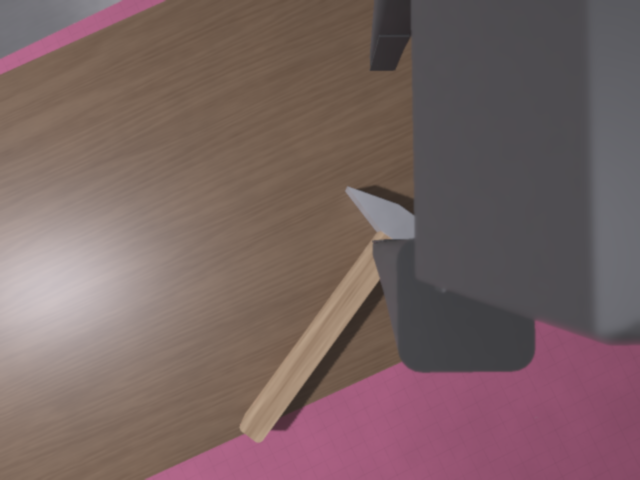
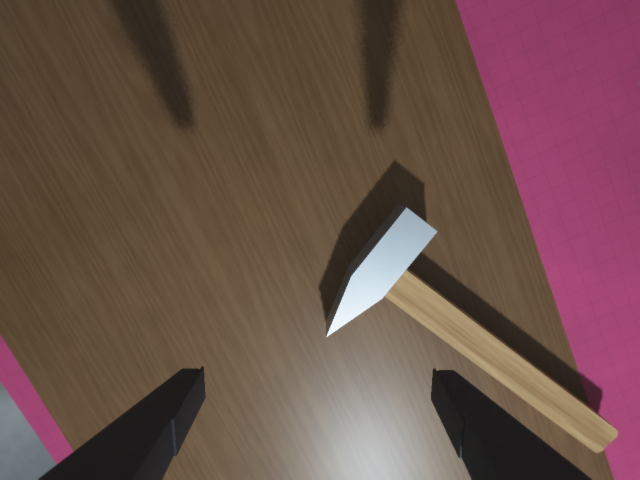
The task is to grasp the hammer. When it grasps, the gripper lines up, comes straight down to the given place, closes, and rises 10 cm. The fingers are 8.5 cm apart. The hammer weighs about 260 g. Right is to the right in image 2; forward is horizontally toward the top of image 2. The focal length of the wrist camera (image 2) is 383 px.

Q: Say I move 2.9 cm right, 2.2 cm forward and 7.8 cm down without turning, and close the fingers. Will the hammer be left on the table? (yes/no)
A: no

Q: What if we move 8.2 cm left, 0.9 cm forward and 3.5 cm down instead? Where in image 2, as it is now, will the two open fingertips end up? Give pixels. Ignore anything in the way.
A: (48, 321) and (233, 322)

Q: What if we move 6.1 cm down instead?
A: (238, 318) and (398, 319)

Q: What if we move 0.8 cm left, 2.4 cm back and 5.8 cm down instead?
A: (225, 363) and (383, 364)

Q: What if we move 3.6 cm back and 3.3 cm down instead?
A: (229, 413) and (407, 414)
